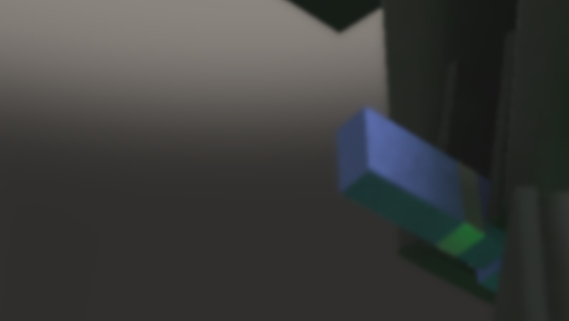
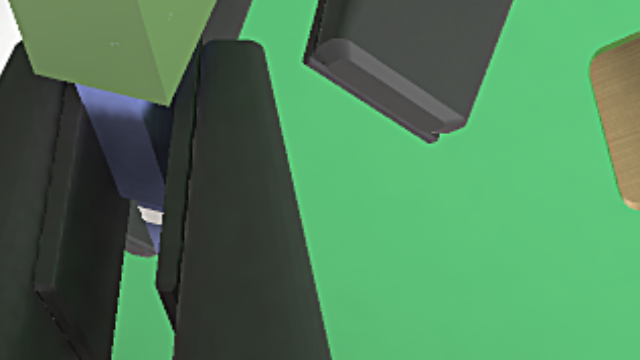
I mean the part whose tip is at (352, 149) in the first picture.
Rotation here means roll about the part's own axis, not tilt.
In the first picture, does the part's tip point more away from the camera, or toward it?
Toward

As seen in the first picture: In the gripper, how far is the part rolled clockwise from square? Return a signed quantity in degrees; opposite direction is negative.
-15.9
